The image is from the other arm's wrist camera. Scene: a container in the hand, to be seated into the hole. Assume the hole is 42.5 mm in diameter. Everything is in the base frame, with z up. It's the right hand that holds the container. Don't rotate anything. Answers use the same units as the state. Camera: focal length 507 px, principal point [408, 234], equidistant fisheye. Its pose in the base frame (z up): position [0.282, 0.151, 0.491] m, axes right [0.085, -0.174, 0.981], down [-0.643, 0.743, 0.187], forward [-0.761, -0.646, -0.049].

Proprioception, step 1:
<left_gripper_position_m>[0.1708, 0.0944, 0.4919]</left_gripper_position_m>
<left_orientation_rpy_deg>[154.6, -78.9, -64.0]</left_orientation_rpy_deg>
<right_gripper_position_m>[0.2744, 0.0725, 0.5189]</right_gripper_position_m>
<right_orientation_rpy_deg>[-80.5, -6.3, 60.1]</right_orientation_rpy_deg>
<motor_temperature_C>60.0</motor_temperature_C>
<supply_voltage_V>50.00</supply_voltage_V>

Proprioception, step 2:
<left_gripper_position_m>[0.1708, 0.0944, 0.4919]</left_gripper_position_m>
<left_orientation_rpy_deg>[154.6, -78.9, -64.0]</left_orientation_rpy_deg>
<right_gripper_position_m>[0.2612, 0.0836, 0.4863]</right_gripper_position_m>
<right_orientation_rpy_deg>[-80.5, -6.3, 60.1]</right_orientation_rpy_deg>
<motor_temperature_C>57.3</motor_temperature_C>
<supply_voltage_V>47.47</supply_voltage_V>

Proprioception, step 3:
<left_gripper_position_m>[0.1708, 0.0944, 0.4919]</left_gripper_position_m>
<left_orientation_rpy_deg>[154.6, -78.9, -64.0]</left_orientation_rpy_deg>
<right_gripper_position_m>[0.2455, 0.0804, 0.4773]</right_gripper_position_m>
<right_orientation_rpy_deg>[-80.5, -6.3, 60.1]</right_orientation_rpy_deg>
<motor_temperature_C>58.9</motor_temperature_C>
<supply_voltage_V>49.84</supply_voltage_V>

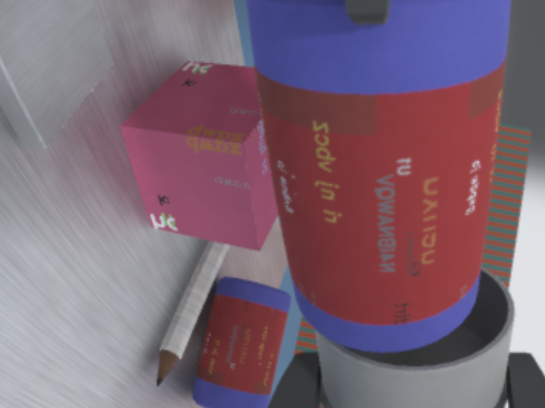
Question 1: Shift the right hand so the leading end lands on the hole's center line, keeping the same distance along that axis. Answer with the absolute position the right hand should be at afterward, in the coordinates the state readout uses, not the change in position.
[0.2456, 0.0783, 0.4832]
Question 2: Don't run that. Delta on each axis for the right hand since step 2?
[-0.0157, -0.0032, -0.0090]
